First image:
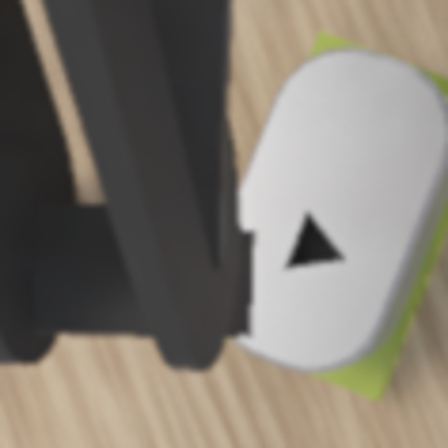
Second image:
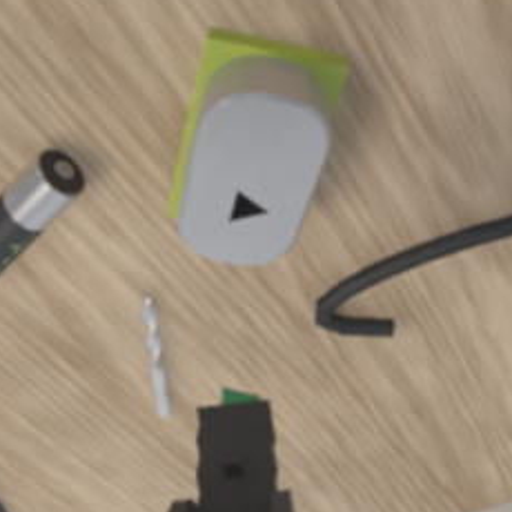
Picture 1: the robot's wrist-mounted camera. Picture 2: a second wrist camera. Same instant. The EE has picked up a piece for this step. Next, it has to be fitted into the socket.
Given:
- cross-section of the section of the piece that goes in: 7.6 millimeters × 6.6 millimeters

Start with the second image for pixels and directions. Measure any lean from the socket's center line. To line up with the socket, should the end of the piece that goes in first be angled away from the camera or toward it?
toward
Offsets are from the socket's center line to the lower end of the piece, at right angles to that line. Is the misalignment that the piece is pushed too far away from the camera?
Yes
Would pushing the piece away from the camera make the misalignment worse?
Yes
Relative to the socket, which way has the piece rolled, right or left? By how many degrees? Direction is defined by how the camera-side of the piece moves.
20° left
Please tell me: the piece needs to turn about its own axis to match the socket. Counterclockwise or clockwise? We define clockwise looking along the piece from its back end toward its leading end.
clockwise
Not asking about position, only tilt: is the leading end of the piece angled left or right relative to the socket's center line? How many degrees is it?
2° left
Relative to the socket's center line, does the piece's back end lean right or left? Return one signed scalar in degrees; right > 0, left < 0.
+2
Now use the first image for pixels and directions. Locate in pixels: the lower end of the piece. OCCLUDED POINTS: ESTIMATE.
x=206, y=284
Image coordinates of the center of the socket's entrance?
x=312, y=246
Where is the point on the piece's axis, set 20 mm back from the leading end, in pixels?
x=157, y=276
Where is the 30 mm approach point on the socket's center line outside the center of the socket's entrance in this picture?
x=260, y=241
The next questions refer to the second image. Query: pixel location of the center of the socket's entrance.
x=245, y=208
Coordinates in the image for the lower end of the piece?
x=236, y=397
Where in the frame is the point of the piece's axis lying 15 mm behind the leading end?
x=238, y=466
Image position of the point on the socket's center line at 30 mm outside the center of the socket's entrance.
x=243, y=310
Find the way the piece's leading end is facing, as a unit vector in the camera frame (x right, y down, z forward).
[-0.05, -0.81, 0.59]
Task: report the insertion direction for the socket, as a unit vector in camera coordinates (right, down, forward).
[-0.01, -0.83, 0.55]
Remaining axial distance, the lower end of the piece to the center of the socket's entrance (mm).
46.6 mm
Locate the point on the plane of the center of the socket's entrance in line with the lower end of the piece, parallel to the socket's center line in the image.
x=240, y=226
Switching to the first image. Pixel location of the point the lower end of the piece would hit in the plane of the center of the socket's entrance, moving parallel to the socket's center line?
x=299, y=282
